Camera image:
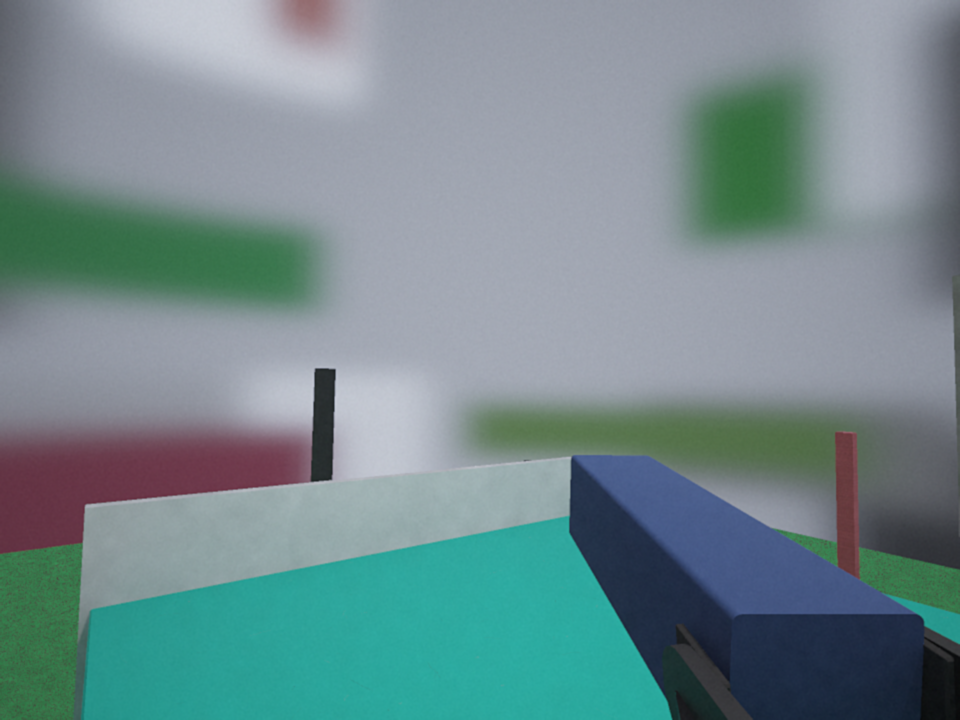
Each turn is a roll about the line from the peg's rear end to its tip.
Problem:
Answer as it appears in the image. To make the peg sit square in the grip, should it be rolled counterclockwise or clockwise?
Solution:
counterclockwise

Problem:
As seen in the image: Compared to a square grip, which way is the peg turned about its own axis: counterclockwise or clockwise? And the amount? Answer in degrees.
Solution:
clockwise, 6°

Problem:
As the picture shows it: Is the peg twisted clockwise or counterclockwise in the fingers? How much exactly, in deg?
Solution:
clockwise, 6°

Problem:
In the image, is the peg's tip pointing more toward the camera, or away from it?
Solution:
away

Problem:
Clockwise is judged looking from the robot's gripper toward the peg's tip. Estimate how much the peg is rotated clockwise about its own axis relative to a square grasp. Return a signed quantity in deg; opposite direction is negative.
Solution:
+6
